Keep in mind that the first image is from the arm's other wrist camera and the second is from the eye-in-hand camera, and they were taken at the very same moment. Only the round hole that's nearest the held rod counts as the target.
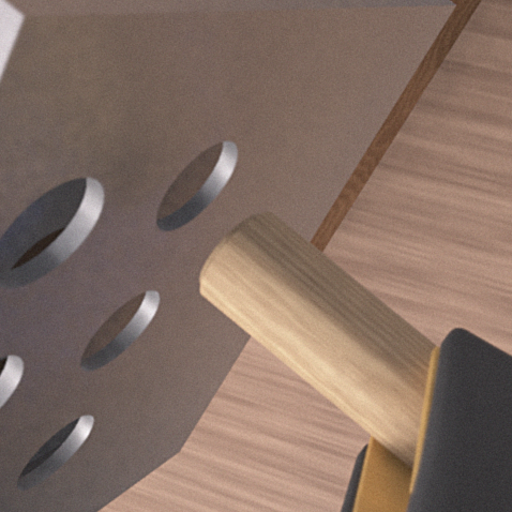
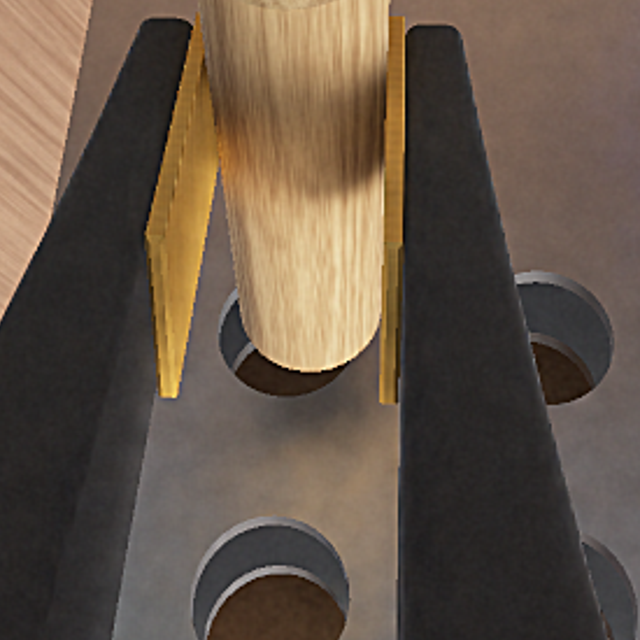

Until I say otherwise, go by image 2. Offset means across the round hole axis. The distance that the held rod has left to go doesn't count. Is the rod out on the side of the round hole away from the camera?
No

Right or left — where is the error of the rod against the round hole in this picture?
Right

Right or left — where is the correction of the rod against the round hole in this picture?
Left
